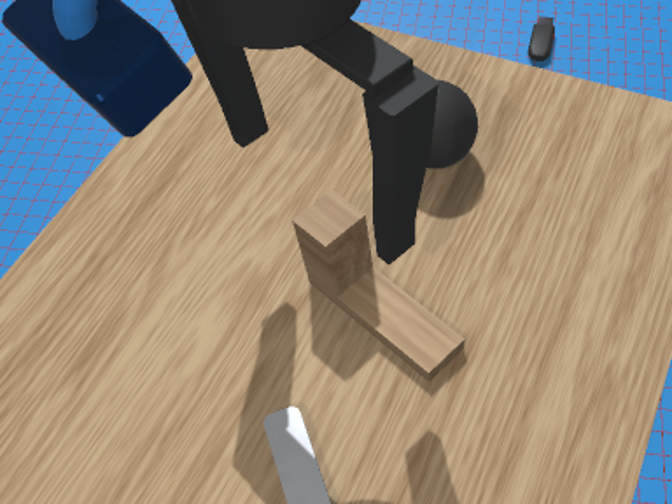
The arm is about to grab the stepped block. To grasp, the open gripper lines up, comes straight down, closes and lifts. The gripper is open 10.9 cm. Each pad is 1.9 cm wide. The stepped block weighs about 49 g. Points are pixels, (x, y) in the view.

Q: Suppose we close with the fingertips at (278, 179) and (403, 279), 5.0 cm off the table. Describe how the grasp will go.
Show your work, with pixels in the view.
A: Way in: clear.
The fingers overlap it by 1.3 cm from their tips.
Width at the pads: 2.7 cm
Once gripped, the pads press on it head-on.
Weight: about 49 g
Center of mass: (357, 275), 1.7 cm horizontally from the middle of where it's gripped
The pads can hold that.
Answer: It's held firmly, and lifts cleanly.
